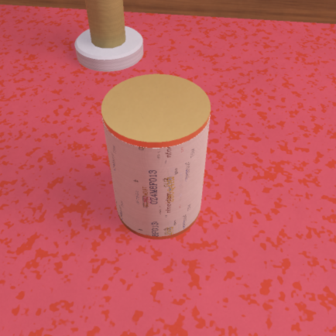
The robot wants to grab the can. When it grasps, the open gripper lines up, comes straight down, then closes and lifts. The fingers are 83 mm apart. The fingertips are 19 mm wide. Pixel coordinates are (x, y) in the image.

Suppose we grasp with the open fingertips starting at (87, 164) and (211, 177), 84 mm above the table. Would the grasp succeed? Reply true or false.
false
